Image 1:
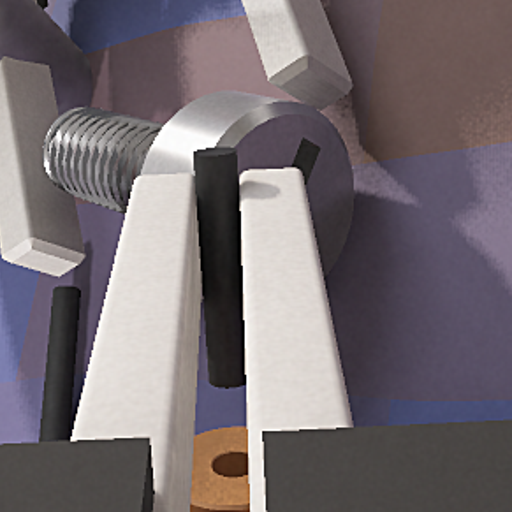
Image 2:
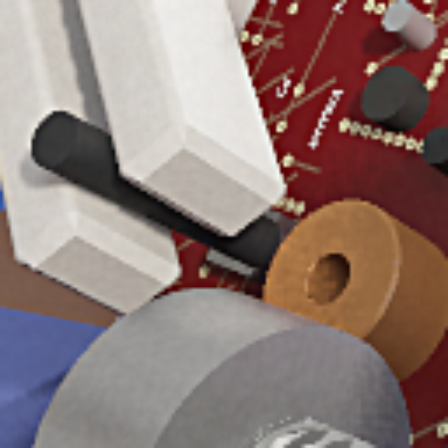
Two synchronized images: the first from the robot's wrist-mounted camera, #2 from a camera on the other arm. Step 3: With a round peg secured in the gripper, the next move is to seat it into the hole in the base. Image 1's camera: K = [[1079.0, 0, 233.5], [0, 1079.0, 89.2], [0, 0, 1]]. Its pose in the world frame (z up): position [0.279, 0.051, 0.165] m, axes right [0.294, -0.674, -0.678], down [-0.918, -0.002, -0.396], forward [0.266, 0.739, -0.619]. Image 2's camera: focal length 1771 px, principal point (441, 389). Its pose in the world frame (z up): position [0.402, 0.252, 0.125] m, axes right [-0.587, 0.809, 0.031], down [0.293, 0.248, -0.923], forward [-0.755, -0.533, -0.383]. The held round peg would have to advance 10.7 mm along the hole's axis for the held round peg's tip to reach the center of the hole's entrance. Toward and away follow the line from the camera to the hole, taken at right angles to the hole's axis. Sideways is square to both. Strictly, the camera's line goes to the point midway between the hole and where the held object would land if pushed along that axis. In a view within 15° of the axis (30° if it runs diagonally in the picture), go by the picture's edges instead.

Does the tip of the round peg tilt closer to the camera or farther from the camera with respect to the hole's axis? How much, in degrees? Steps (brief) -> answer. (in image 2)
Tip at (258, 242)
20 mm back along its center line: (115, 170)
If it were straight, that would be at (108, 155)
The difference has a component of 12.5 px closer to the camera
At about 7.17 px/mm, that's 12.5 / 7.17 = 1.7 mm
Its rear end leans asin(1.7 / 20) = 5° that way, so its tip points farther from the camera
Answer: 5° farther

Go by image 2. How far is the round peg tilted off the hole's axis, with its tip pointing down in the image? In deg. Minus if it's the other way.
-2

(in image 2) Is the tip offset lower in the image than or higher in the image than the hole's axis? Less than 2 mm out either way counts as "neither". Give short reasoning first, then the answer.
Tip at (258, 242), hole at (327, 278)
Gap along the axis ≈ 10.7 mm
Pushed straight in, it lands at (328, 282)
Its miss has a component of 3.3 px down in the image
Scale that way ≈ 10.03 px/mm
Offset = 3.3 / 10.03 = 0.3 mm
Answer: neither

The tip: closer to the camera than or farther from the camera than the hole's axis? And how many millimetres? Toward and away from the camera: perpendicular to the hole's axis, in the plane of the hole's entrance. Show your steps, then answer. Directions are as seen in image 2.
Image 2: tip at (258, 242), hole at (327, 278)
Image 1: tip at (230, 379), hole at (234, 463)
Let g be the gap along the axis, d the offset away from image 2's camera, and s the offset downward in image 2
s ≈ 0.3 mm
In image 2 it looks 7.3 mm out along the axis: 0.71 g + 0.7 d = 7.3
In image 1 it looks 9.4 mm out along the axis: 0.85 g - 0.46 d + 0.26 s = 9.4
Solving: g = 10.7 mm, d = -0.4 mm
Answer: 0.4 mm closer
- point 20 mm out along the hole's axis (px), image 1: (225, 308)
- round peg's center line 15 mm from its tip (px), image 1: (221, 256)
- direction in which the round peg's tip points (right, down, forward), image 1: [0.06, 0.99, 0.13]
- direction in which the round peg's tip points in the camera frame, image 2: [0.53, 0.24, 0.81]
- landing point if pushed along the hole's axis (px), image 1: (234, 460)
